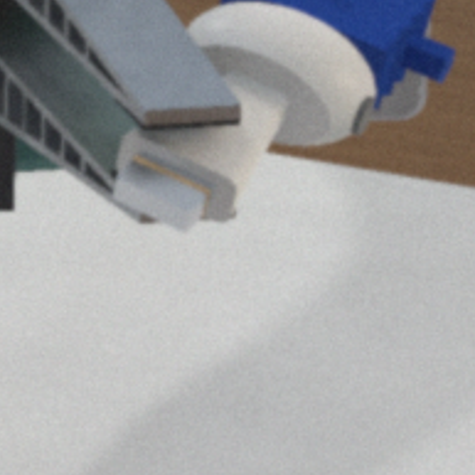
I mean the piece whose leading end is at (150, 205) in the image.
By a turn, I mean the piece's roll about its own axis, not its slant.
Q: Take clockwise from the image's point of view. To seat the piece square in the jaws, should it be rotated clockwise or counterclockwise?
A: counterclockwise
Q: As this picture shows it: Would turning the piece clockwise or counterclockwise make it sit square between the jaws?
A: counterclockwise
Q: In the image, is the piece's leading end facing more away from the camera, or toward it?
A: toward
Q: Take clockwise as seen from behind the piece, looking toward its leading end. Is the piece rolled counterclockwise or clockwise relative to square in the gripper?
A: counterclockwise
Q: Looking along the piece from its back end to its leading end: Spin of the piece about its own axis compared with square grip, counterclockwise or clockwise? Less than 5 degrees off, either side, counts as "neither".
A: counterclockwise
